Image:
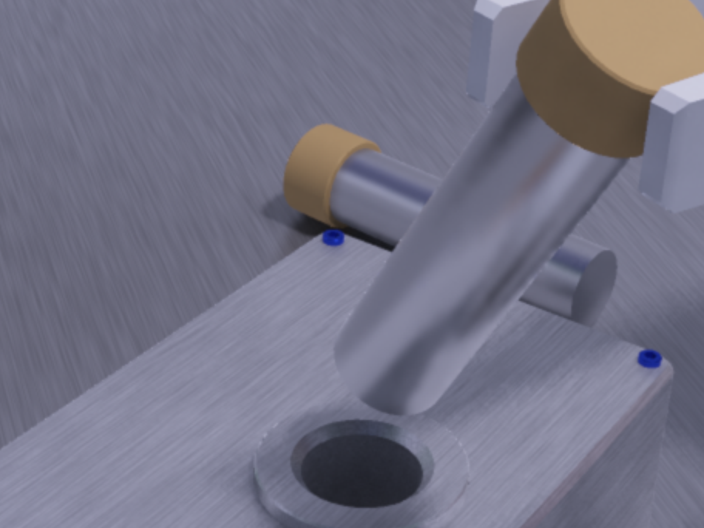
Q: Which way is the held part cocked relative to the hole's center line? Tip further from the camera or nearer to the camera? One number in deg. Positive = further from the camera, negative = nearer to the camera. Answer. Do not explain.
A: 22
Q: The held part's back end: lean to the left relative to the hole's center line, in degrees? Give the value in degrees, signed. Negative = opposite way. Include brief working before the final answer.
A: Tip at [390, 361]
50 mm back along its center line: [506, 205]
If it were straight, that would be at [412, 116]
The difference has a component of 98.7 px to the right
At about 5.93 px/mm, that's 98.7 / 5.93 = 16.6 mm
Its back end leans asin(16.6 / 50) = 19° that way, so its tip points to the left
=> -19
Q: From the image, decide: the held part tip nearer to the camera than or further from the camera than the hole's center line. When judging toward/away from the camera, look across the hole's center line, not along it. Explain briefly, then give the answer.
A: Tip at [390, 361], hole at [362, 462]
Gap along the axis ≈ 20.2 mm
Pushed straight in, it lands at [383, 452]
Its miss has a component of 11.3 px further from the camera
Scale that way ≈ 3.28 px/mm
Offset = 11.3 / 3.28 = 3.4 mm
=> Further
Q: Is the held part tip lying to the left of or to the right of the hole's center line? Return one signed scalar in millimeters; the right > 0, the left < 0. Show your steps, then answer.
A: Tip at [390, 361], hole at [362, 462]
Gap along the axis ≈ 20.2 mm
Pushed straight in, it lands at [383, 452]
Its miss has a component of 19.4 px to the right
Scale that way ≈ 5.37 px/mm
Offset = 19.4 / 5.37 = 3.6 mm
=> 3.6
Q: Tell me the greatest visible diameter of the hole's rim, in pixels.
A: 122 px
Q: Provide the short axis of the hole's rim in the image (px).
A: 75 px
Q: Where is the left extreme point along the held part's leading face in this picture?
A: [334, 345]
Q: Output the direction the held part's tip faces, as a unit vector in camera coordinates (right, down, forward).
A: [-0.44, 0.63, 0.64]
